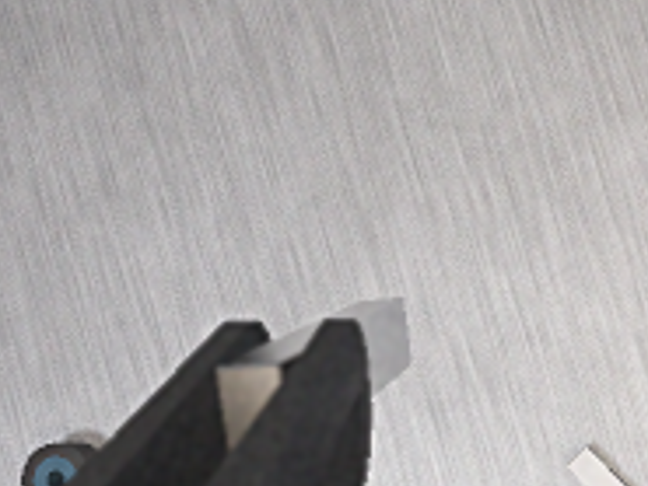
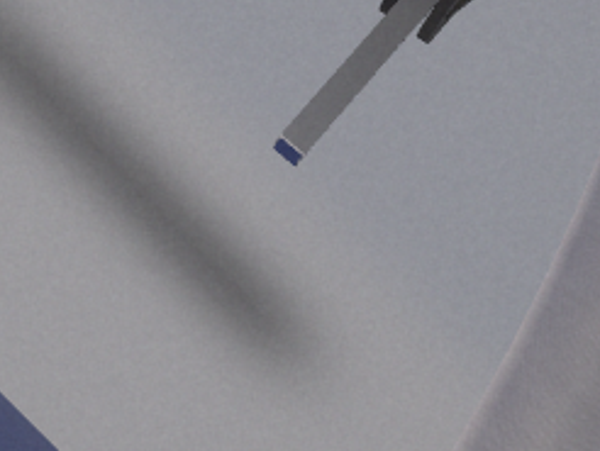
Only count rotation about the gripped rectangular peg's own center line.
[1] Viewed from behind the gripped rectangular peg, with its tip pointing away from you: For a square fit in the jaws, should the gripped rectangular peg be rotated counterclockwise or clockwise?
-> Clockwise
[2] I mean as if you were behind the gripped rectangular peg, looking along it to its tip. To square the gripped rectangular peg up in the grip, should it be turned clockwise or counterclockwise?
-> Clockwise
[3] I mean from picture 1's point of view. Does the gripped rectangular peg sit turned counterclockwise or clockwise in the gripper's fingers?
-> Counterclockwise
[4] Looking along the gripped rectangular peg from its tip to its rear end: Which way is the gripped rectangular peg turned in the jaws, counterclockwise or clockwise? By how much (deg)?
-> Clockwise, 5 degrees
